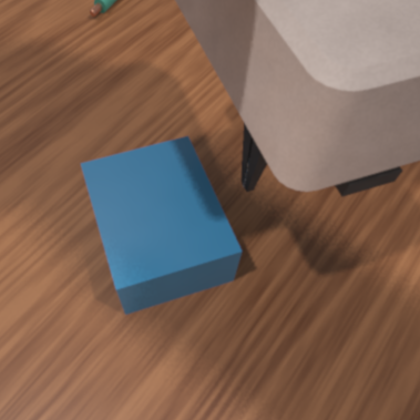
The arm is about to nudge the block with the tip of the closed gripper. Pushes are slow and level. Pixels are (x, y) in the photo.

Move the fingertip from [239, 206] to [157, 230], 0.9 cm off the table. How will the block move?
It slides along with almost no turn.
